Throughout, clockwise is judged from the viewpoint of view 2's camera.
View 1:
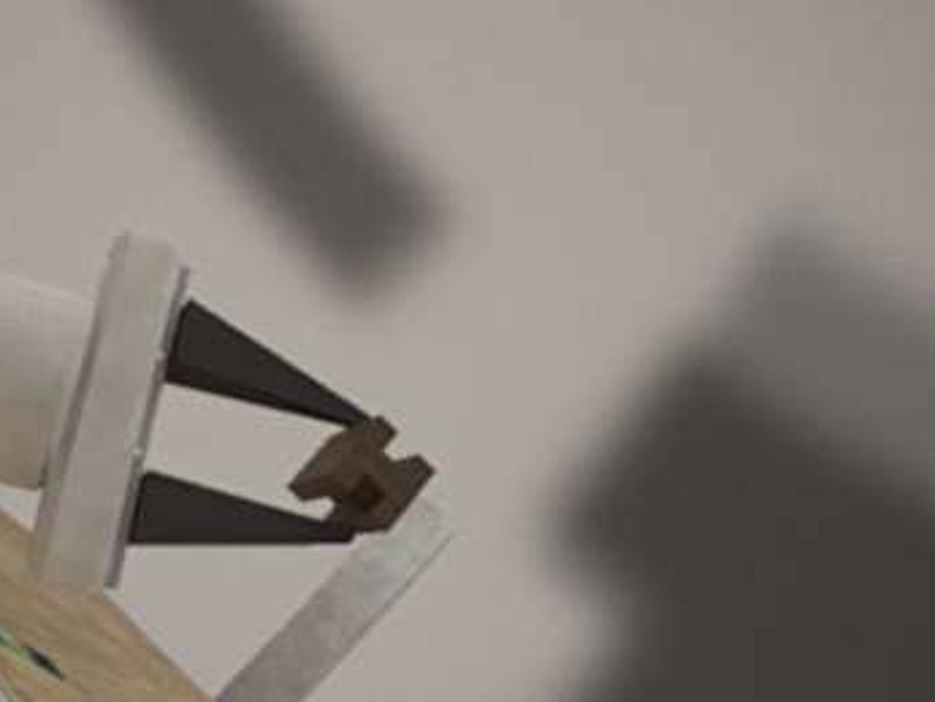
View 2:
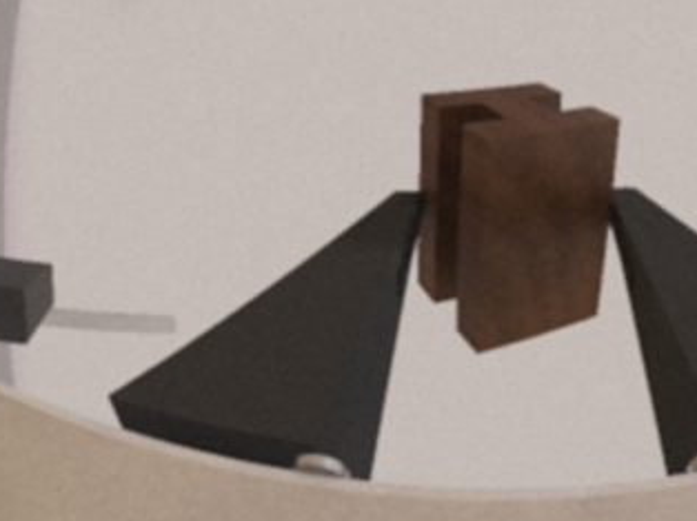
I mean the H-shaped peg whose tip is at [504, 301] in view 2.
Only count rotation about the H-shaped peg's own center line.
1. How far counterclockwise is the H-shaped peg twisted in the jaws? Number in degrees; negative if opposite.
30
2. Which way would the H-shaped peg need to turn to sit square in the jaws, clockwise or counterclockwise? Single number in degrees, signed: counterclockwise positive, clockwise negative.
-30
